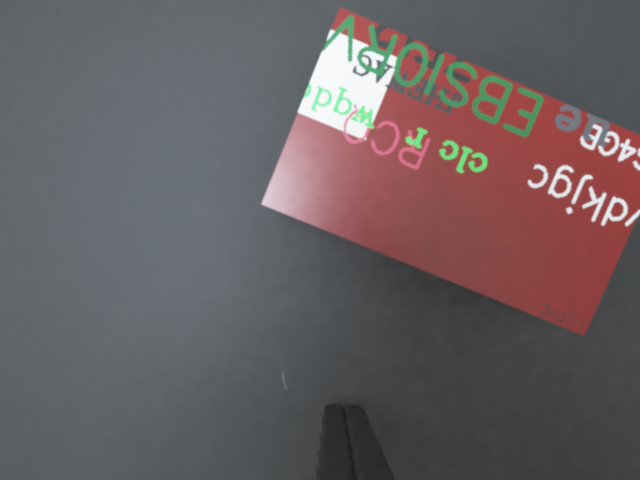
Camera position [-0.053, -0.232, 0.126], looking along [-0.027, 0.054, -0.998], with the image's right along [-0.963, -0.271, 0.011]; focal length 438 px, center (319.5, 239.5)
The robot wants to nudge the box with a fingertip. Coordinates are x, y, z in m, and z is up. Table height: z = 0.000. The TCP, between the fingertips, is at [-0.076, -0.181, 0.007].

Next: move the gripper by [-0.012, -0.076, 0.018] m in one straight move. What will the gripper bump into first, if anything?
The box

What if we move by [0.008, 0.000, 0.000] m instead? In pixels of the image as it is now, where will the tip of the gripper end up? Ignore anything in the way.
[314, 404]

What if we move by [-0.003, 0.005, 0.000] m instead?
[346, 432]
